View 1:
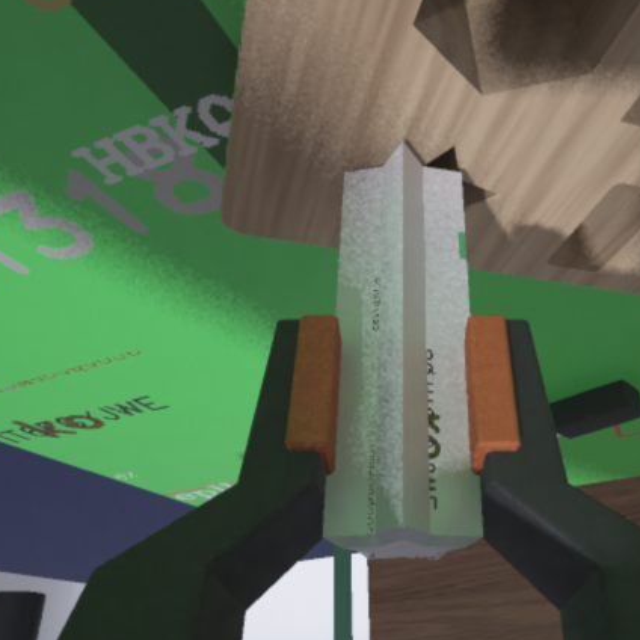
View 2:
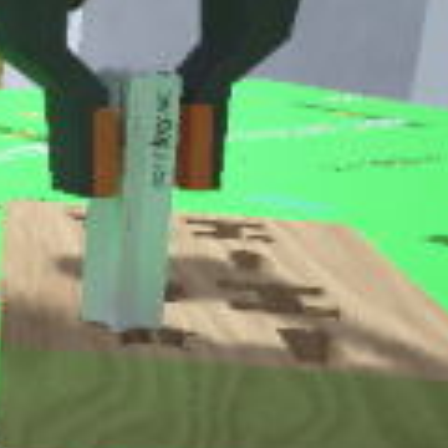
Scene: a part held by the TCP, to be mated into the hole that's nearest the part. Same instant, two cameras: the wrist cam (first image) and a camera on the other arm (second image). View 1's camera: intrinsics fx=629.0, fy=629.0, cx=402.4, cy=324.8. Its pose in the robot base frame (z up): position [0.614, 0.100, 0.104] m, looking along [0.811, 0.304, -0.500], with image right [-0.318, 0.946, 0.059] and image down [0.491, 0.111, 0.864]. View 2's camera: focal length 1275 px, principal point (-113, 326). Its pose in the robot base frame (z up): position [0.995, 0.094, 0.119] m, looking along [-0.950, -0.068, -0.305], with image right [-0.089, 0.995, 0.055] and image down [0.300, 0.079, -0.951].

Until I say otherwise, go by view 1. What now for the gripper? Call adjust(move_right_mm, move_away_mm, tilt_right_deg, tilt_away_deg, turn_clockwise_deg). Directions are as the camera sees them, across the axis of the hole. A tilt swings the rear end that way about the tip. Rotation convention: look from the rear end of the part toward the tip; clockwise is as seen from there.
adjust(4.1, 6.1, 3, -1, 19)
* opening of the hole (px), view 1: (427, 198)
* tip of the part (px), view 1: (402, 180)
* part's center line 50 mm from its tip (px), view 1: (402, 456)
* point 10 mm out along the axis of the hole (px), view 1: (431, 241)
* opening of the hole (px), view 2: (150, 333)
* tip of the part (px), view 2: (123, 323)
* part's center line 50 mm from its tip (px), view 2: (137, 121)
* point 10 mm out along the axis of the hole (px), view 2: (155, 293)
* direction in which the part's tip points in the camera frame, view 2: [0.00, 0.94, 0.33]
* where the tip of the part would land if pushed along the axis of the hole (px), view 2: (123, 326)
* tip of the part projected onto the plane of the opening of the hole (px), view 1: (402, 177)

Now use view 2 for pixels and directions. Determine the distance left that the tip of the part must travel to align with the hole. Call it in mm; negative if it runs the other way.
-7

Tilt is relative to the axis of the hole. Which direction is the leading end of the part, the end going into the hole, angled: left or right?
right

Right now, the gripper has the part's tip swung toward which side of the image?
Right

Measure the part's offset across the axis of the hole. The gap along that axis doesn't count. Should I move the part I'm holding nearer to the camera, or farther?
I should move it nearer.

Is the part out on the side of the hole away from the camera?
Yes
